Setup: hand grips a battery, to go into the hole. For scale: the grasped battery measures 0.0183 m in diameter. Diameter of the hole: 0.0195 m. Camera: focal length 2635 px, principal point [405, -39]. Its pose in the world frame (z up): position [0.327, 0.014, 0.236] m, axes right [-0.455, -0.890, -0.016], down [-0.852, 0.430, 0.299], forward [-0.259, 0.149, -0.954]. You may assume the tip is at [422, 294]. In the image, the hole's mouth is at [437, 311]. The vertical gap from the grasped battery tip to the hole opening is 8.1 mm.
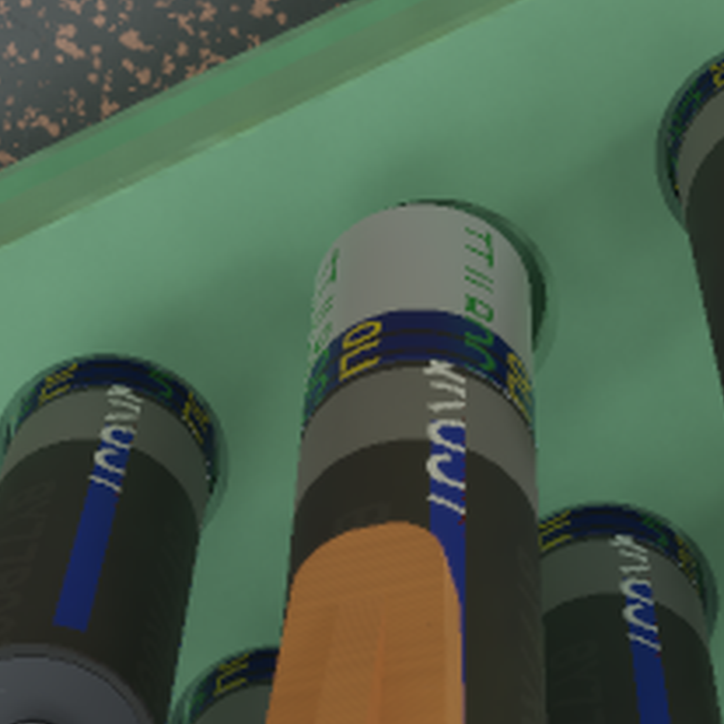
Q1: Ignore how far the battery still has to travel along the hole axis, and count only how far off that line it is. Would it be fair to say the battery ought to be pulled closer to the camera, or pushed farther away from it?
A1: pushed

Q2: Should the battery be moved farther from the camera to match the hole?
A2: Yes

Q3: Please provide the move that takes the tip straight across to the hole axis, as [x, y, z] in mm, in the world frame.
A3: [-5.3, 1.3, 0.0]

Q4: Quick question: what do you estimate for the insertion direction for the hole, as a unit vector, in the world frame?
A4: [0.00, 0.00, -1.00]

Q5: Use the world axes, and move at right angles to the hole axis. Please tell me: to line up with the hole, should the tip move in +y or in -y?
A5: +y

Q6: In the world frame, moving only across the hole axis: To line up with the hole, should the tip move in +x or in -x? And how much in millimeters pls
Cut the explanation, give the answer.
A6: 5.3 mm -x

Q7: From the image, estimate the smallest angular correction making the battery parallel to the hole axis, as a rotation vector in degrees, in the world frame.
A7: [4, 7, 0]

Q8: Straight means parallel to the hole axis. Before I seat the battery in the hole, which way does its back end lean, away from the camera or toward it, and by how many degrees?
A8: Away from the camera, by 8 degrees.

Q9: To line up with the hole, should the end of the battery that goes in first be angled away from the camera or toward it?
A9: away

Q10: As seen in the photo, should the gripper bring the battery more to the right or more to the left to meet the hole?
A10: It should bring it more to the right.

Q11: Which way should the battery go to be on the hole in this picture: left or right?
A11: right
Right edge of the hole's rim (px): [547, 313]
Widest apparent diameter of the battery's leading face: 215 px
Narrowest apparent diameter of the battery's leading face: 180 px
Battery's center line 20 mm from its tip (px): [418, 435]
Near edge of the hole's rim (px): [439, 209]
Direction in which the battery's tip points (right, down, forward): [0.02, -0.44, 0.90]
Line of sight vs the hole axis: 25°
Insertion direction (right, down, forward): [0.02, -0.30, 0.95]
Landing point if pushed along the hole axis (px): [423, 255]
